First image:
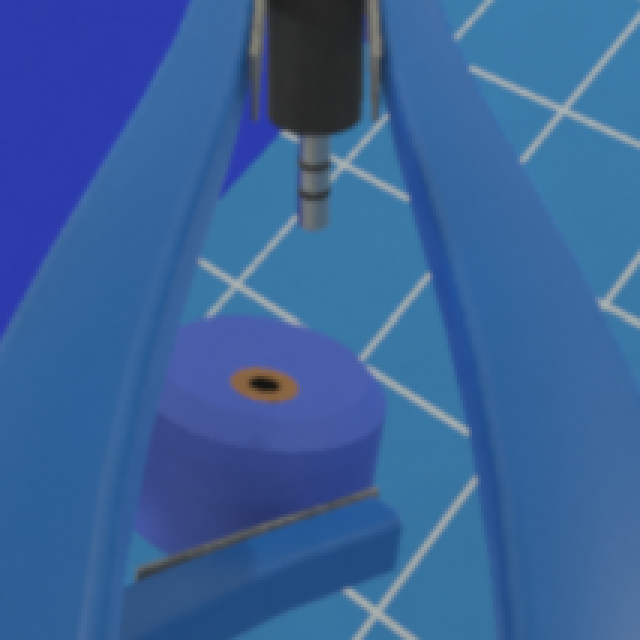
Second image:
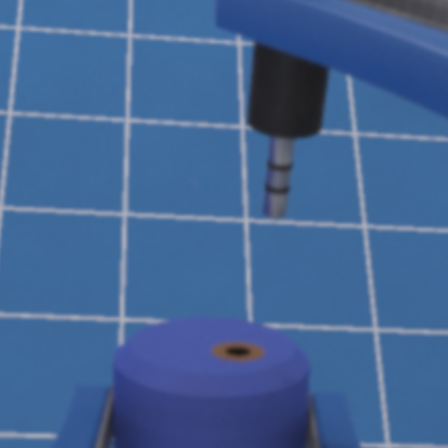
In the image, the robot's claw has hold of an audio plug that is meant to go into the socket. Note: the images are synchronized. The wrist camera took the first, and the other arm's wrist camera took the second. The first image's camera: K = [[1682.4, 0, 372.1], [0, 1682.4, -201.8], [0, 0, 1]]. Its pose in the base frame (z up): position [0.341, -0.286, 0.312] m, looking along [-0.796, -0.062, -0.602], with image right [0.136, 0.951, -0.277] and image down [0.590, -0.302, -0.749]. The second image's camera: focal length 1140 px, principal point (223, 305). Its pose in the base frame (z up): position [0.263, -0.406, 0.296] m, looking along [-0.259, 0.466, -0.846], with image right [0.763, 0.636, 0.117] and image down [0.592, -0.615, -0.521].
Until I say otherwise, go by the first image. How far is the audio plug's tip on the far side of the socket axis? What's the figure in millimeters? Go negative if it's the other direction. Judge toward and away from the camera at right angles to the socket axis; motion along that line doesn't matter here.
-4
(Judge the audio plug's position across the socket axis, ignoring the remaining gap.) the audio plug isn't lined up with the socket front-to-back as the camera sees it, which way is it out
forward, toward the camera
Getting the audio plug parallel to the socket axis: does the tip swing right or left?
Left
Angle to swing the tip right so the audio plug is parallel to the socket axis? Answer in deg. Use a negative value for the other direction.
-8
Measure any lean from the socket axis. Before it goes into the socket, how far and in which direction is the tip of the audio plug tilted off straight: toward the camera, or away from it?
11° away from the camera
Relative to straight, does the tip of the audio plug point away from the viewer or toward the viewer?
away
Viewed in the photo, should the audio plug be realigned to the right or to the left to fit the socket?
Left
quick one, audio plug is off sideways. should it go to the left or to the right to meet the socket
to the left
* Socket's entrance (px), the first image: (265, 384)
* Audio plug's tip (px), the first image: (313, 226)
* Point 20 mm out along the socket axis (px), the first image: (293, 218)
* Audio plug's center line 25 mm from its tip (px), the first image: (316, 20)
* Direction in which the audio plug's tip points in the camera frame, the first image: [-0.02, 0.95, 0.31]
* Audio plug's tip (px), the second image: (274, 215)
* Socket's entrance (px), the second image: (238, 351)
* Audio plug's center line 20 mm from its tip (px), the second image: (289, 81)
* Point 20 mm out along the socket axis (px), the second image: (243, 220)
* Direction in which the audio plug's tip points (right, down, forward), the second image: [-0.08, 0.85, 0.52]
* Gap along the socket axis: 21 mm
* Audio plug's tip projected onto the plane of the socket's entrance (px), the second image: (267, 354)
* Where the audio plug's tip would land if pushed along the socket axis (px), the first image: (283, 403)
